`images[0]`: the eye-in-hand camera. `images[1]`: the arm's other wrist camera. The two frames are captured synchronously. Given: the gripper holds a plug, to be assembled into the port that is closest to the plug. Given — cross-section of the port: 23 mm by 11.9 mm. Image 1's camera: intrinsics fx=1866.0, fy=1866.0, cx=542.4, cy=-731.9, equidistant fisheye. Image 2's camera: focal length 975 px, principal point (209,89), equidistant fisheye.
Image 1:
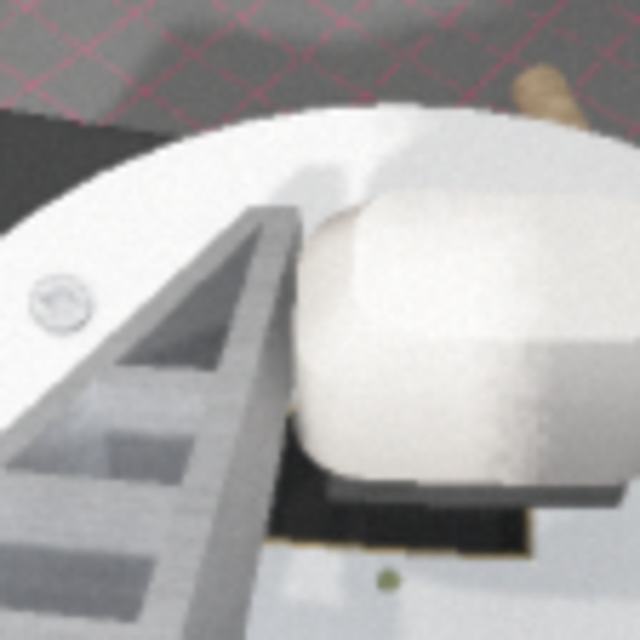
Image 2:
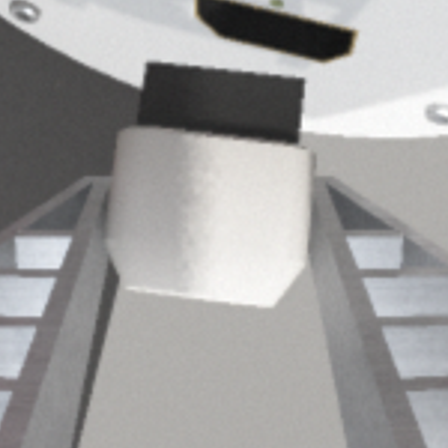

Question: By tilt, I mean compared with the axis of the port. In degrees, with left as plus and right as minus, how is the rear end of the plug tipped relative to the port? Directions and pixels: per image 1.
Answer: +8°
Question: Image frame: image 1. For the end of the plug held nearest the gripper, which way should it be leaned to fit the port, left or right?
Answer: right
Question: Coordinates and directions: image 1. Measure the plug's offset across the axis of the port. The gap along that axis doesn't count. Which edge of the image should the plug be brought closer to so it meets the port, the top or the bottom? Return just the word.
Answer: bottom
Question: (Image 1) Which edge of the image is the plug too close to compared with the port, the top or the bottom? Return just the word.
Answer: top
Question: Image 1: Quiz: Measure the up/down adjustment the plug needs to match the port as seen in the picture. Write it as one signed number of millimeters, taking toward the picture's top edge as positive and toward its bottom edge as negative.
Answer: -2 mm
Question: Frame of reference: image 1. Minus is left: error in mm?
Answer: 5 mm
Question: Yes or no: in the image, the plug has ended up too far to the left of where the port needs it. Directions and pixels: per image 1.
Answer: No
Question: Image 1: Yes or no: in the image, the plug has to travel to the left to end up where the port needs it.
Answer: Yes
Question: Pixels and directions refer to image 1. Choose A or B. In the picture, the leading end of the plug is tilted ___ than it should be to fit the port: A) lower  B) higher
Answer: A
